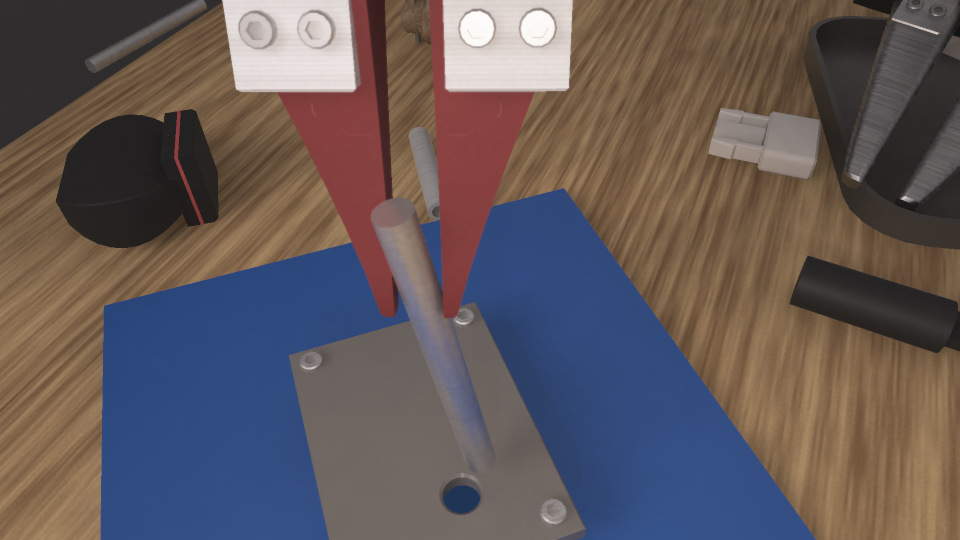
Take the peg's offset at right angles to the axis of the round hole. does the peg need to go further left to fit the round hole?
yes

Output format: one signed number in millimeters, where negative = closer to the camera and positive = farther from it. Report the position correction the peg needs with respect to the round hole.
-4

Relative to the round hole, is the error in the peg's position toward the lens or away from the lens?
Away from the lens

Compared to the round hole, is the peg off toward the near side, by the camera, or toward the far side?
Toward the far side, 4 mm.

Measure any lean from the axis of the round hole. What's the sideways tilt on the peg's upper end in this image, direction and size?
Left, 9°

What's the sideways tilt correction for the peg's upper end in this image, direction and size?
Right, 9°

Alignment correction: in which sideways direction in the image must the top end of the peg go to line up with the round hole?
Right
